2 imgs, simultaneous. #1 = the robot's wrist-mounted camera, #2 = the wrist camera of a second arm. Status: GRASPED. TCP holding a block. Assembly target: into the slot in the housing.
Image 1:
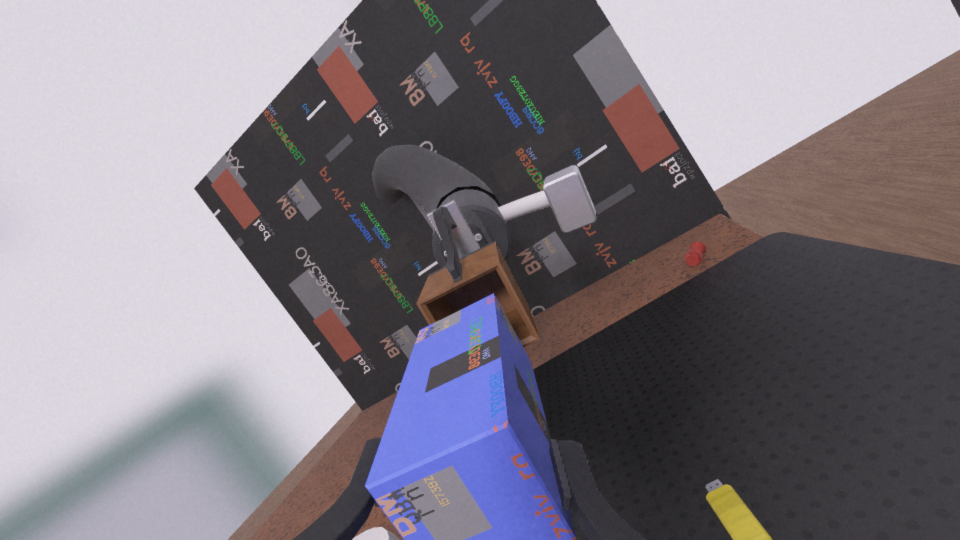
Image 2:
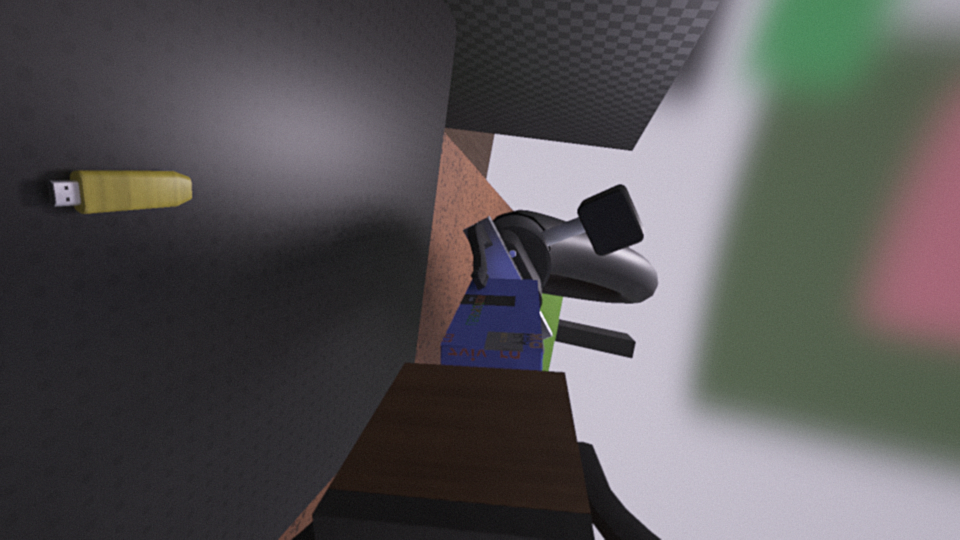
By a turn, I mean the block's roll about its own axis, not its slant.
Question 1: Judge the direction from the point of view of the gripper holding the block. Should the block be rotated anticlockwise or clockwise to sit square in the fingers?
Clockwise
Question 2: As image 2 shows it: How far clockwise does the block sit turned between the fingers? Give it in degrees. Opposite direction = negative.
29
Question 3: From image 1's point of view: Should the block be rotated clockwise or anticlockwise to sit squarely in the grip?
Clockwise
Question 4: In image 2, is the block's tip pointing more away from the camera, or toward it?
Toward
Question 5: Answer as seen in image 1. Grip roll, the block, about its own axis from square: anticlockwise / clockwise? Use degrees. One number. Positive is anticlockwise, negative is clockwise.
29
